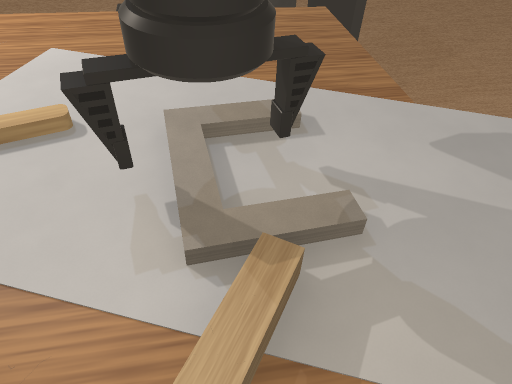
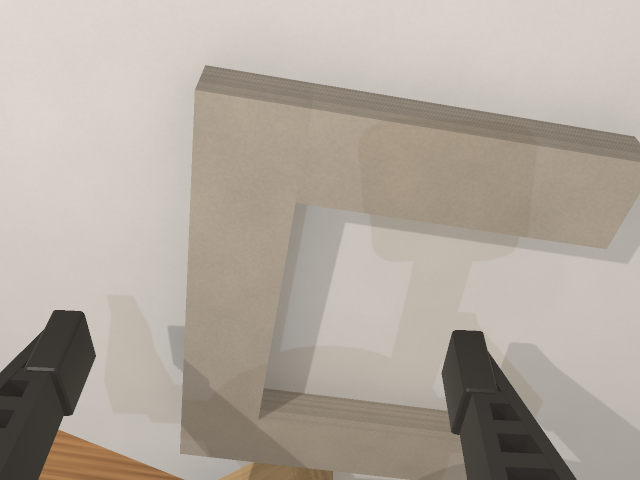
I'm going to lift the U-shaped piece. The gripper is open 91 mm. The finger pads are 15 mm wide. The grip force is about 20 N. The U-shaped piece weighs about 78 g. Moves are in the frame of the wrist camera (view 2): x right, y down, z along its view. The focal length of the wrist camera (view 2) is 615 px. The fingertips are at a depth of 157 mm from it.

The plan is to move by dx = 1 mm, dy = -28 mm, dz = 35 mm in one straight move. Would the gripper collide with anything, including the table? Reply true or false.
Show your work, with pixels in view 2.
Path of the gripper's tip: [269, 343] to [281, 235]
Height above the table: 22 mm to -22 mm
After 24 mm, a finger hits the table at [87, 250].
Answer: true
